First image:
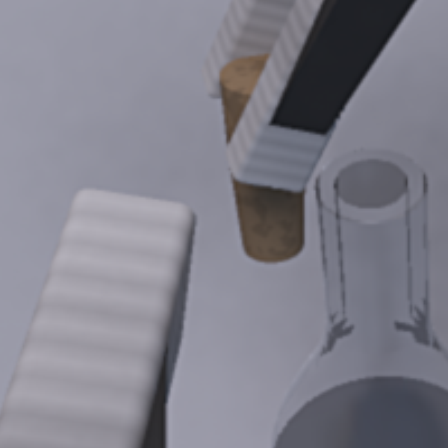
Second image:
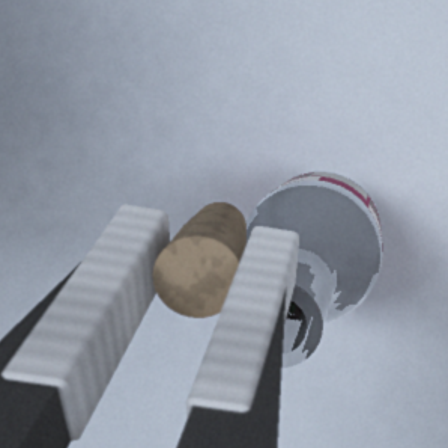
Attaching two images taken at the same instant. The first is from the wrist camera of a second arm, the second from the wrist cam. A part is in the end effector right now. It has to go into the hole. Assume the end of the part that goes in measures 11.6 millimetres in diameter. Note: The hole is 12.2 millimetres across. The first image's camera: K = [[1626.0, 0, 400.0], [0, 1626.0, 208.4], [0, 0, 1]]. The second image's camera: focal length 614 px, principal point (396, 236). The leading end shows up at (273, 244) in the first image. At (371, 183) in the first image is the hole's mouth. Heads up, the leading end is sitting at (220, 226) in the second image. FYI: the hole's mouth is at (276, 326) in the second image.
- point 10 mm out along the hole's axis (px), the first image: (368, 137)
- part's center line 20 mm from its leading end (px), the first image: (265, 136)
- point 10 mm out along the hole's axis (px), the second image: (268, 343)
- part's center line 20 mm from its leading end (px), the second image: (207, 256)
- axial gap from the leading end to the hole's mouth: 3.1 mm
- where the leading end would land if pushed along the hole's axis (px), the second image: (224, 223)
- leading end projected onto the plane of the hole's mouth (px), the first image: (275, 259)

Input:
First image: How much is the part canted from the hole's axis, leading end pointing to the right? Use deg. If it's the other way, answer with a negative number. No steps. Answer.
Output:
-1

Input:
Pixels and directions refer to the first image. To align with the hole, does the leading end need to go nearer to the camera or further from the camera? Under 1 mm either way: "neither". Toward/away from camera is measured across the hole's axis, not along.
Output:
further

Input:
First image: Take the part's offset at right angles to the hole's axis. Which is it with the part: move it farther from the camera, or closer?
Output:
Move it farther from the camera, 16.0 mm.

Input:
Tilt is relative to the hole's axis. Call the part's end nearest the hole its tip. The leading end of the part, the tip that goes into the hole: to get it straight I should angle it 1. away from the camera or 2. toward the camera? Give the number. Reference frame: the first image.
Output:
1

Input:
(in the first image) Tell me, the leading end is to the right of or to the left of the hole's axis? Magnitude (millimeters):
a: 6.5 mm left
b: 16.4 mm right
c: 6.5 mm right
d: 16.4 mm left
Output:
d

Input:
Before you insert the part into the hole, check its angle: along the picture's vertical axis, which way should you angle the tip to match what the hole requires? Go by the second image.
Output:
Down

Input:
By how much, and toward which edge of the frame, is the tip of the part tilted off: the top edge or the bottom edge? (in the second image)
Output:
4° toward the top edge
